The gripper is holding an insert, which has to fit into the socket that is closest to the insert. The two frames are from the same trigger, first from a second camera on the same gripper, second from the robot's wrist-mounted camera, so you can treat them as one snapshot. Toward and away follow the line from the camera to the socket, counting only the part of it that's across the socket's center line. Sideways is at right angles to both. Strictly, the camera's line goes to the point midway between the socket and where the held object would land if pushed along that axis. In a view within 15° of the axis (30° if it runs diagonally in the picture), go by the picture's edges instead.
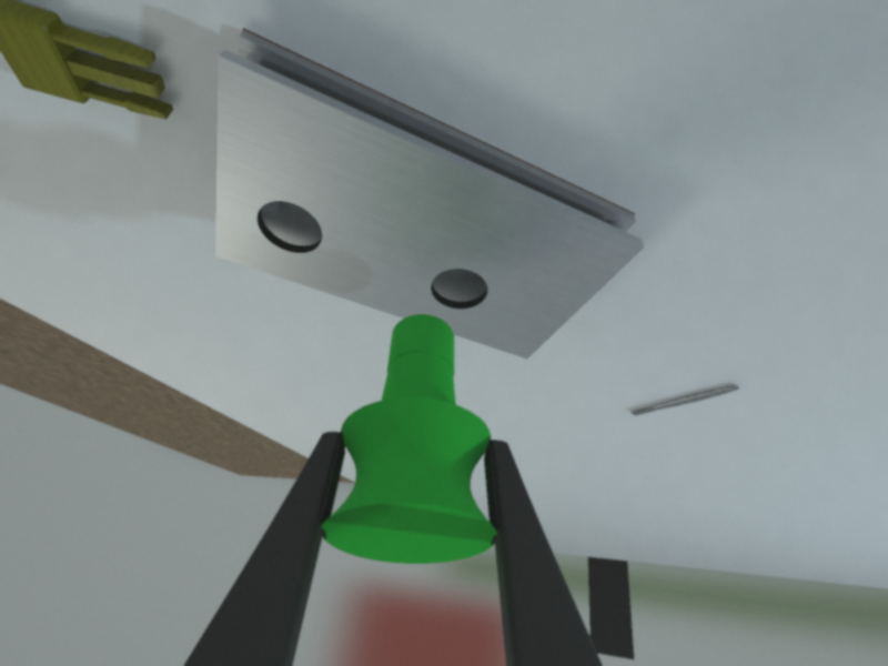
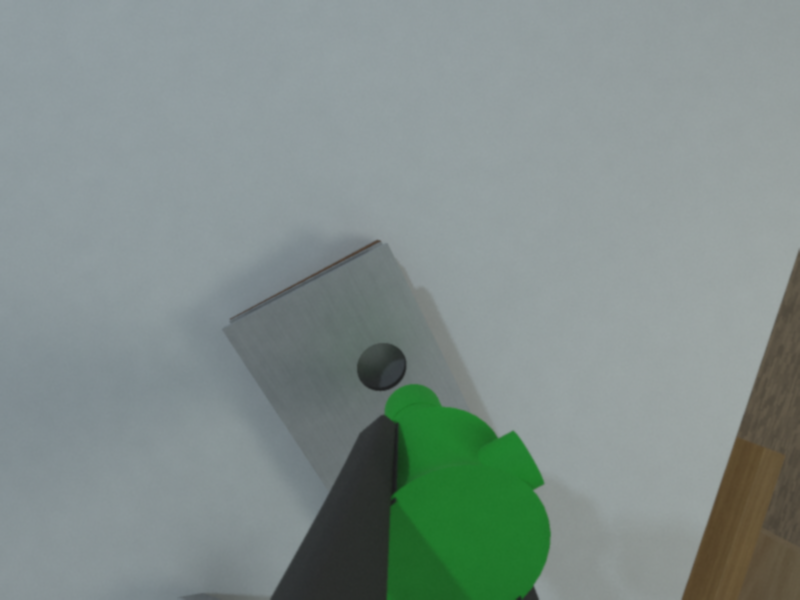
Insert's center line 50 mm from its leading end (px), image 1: x=415, y=448
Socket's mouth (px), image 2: x=382, y=367
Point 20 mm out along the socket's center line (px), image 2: x=389, y=382
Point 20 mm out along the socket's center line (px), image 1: x=456, y=324
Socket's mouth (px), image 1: x=459, y=289
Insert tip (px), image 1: x=423, y=335
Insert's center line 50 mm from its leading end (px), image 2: x=435, y=481
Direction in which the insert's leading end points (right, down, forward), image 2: [-0.13, -0.20, 0.97]

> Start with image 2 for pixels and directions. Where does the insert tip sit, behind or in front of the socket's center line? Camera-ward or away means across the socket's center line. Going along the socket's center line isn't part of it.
Behind

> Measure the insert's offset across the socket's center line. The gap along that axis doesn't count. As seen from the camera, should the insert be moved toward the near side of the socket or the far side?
near
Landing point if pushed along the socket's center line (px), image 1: x=430, y=284
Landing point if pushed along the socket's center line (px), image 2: x=398, y=384
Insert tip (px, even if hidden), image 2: x=412, y=409

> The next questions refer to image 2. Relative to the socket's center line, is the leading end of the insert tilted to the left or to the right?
Right

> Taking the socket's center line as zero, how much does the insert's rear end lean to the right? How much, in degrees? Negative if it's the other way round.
-5

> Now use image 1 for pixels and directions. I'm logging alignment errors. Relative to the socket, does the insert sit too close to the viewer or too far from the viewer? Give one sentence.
It sits too close to the viewer.
